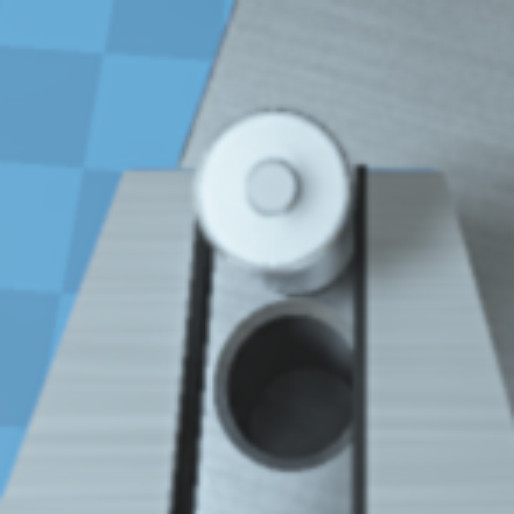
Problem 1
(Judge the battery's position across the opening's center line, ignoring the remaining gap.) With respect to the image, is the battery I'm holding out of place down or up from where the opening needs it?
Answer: up
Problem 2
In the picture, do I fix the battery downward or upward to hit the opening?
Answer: Fix it downward in the picture.
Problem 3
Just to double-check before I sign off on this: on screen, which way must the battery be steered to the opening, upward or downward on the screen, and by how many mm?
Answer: Downward, 12 mm
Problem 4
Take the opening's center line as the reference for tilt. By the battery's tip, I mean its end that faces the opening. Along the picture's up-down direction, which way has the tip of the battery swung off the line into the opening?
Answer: Upward
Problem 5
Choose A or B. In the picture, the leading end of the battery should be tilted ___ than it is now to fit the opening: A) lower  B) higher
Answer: A
